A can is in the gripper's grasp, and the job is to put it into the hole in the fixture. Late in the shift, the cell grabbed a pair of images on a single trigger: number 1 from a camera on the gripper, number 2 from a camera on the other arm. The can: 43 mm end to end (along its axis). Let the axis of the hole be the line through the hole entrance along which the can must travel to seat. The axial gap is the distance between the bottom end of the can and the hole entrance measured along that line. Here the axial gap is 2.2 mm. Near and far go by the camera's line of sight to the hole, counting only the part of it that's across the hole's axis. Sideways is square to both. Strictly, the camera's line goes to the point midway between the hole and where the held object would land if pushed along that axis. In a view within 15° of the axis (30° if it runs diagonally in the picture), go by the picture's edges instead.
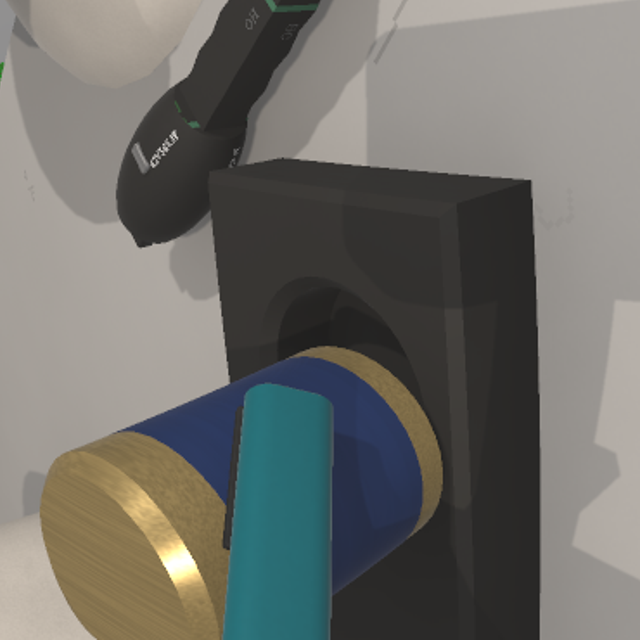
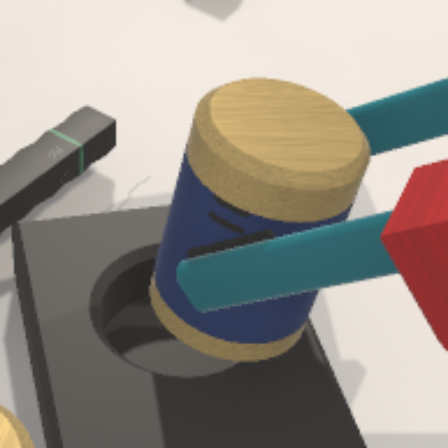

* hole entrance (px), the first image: (335, 395)
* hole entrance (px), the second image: (183, 305)
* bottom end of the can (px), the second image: (225, 309)

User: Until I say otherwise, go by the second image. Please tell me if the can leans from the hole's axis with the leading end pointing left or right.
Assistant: left

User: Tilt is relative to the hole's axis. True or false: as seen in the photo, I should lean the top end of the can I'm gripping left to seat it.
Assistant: True
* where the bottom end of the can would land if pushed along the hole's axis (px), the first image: (371, 435)

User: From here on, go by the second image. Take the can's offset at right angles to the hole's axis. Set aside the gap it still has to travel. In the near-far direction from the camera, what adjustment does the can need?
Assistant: Move it farther from the camera.
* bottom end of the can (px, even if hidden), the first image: (359, 441)
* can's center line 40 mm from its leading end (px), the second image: (281, 139)

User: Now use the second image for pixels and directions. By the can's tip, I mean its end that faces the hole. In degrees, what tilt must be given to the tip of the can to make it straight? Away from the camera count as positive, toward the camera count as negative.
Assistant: +3°

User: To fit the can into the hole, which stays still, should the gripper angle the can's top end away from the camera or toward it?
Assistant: Angle the top end 3 degrees toward the camera.
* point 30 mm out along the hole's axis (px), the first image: (155, 464)

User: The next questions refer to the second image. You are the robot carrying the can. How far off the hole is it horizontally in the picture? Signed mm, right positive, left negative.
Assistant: +8.1 mm
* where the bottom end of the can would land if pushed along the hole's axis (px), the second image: (224, 317)
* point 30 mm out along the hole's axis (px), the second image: (192, 185)
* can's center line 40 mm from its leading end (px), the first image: (133, 568)

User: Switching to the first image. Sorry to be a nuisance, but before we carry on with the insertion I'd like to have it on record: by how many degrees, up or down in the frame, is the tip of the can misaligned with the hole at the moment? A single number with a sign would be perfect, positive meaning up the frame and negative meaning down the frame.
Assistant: +5°

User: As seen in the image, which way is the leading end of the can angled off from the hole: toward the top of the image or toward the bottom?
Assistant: top
